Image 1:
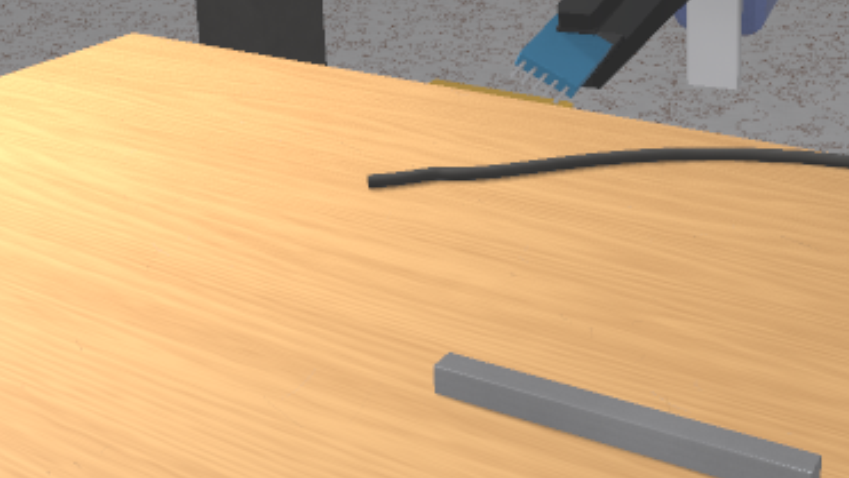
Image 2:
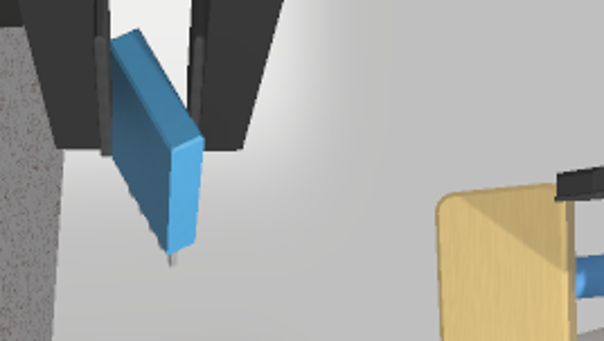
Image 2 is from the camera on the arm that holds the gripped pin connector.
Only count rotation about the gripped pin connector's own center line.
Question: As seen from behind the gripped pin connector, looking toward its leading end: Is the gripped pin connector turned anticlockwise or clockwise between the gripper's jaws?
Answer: anticlockwise

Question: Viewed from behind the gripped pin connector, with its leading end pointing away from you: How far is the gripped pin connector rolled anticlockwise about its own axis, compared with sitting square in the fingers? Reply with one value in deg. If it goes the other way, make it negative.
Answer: +28
